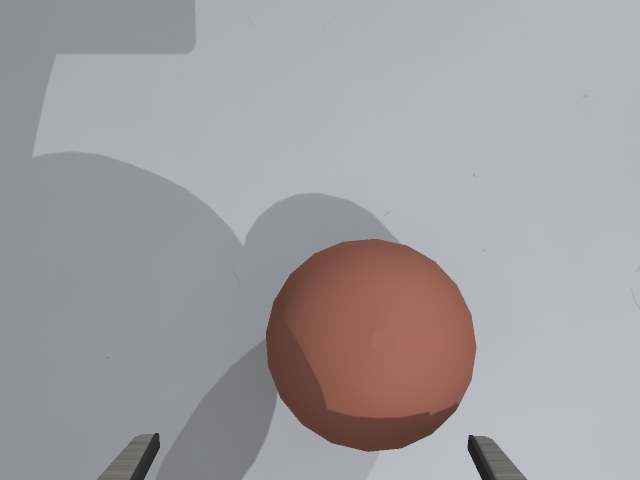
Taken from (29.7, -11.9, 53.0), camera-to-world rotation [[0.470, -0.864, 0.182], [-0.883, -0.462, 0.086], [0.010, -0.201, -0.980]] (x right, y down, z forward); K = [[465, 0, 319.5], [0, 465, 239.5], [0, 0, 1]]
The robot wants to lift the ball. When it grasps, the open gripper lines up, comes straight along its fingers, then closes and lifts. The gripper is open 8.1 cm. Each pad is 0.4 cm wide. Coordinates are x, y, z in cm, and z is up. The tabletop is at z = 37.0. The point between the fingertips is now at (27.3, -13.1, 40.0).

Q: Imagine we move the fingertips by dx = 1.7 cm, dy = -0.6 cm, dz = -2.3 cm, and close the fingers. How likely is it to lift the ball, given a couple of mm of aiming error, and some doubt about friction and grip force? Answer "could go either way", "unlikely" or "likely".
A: unlikely

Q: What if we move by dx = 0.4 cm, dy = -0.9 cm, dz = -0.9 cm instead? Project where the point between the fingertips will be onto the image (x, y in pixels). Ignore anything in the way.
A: (348, 437)

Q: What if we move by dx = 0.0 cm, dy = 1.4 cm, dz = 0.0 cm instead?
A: (268, 414)
